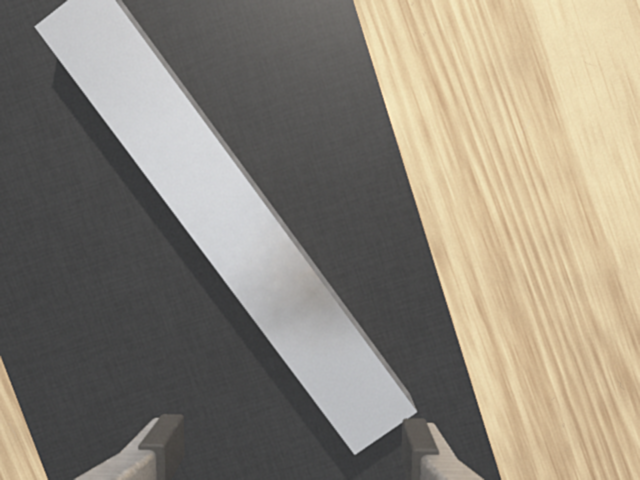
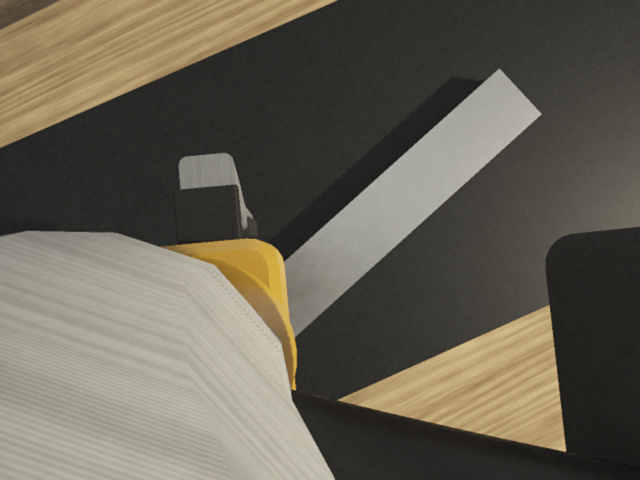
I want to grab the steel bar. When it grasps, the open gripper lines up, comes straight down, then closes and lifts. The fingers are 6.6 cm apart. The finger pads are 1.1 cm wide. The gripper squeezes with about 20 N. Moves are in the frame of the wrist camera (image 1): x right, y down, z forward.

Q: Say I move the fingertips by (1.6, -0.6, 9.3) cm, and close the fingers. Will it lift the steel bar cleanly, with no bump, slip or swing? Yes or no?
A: No

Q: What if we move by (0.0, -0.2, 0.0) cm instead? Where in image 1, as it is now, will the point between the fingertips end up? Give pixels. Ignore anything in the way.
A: (292, 429)

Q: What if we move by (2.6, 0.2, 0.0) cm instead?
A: (377, 442)
